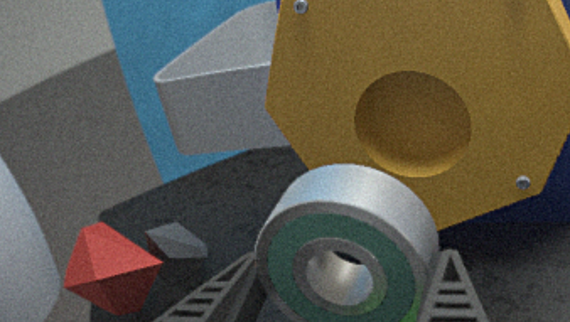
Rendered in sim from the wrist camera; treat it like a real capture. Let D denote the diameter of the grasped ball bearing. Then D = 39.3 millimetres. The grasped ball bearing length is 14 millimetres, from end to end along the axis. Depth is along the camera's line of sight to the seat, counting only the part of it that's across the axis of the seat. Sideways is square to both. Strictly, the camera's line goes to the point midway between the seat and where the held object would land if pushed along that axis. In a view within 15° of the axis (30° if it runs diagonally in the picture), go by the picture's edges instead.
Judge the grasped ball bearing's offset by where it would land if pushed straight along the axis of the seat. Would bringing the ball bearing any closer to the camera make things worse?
Yes
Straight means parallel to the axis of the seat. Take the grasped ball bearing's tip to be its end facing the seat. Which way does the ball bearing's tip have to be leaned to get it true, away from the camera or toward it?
Toward
